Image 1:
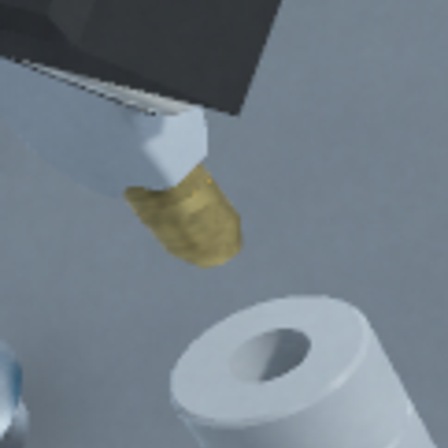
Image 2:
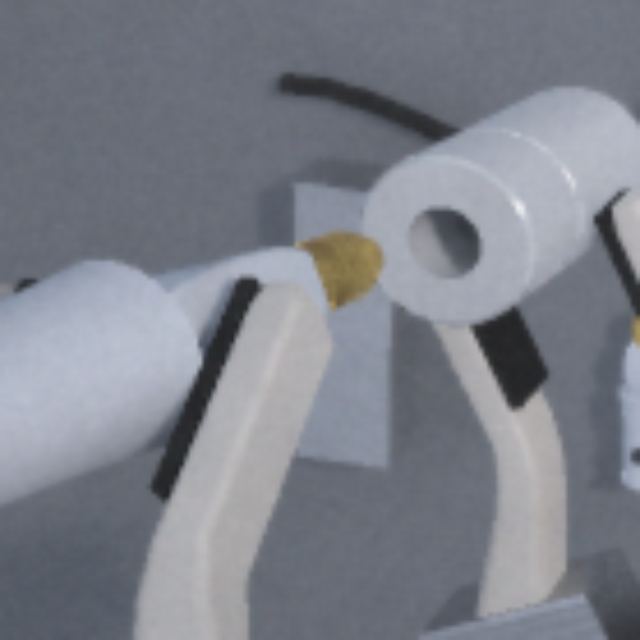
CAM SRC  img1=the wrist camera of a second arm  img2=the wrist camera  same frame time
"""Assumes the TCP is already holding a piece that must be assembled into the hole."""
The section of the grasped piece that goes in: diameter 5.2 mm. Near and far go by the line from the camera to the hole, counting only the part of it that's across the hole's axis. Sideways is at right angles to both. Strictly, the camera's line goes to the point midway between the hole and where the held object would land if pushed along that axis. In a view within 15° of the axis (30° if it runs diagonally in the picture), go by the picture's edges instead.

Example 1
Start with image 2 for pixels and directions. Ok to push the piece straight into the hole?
Not yet. Tilt the piece's back end 6.6 deg down in the image and 9.4 deg towards the camera, pivoting on its tip. Move the piece 2 mm down in the image. Then push it straight in.

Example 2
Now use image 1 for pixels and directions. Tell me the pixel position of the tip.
[219, 254]

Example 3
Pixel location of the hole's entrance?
[269, 355]

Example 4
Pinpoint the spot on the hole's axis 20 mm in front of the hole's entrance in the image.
[136, 140]

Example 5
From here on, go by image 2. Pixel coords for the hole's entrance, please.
[444, 243]

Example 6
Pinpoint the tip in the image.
[365, 257]

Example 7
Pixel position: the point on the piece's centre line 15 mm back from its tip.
[195, 325]

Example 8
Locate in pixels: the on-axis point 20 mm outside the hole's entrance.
[291, 337]

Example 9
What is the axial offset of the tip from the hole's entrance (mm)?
8

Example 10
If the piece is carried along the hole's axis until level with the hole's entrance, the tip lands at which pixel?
[425, 222]

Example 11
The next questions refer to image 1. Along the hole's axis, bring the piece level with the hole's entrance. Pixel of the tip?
[269, 336]

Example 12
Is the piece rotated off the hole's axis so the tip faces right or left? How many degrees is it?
5.3 deg right

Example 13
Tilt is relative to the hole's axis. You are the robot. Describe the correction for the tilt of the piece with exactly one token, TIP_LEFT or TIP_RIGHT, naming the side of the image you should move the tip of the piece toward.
TIP_LEFT
